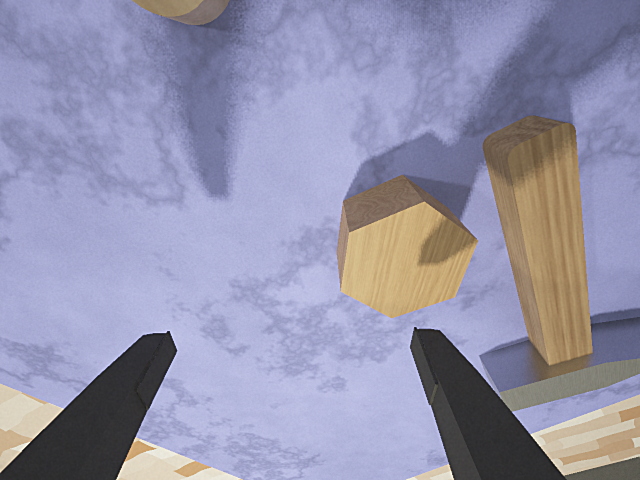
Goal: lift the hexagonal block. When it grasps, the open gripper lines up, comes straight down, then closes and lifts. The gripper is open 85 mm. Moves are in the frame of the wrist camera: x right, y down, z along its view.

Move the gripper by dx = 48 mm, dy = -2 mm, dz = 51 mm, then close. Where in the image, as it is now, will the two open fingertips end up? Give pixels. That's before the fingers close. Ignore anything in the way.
[312, 303] and [472, 301]

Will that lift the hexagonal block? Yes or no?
No

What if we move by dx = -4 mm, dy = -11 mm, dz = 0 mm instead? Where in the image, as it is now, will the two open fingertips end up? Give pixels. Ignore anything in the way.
[161, 309] and [399, 305]

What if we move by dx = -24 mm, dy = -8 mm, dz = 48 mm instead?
[174, 293] and [337, 291]
